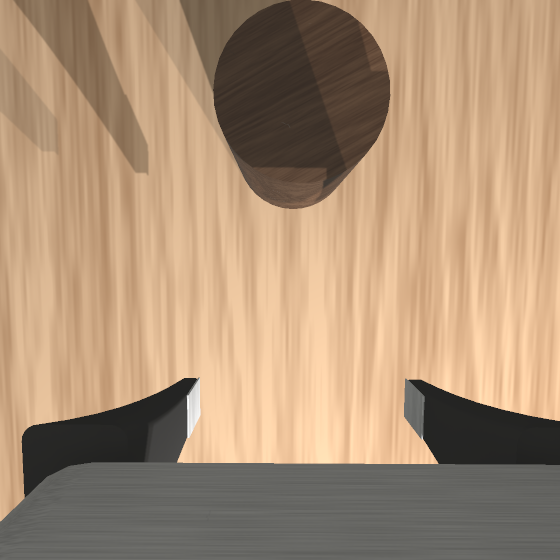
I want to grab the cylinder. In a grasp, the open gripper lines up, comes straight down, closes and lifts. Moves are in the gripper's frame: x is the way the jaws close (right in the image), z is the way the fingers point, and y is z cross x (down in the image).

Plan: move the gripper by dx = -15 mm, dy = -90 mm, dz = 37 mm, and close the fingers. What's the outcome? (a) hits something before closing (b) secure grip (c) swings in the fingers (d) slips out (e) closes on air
d

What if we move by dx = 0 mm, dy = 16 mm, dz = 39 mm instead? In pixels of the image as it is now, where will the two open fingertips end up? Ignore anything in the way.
(216, 397) and (377, 397)

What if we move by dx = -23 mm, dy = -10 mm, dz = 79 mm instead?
(191, 332) and (326, 332)
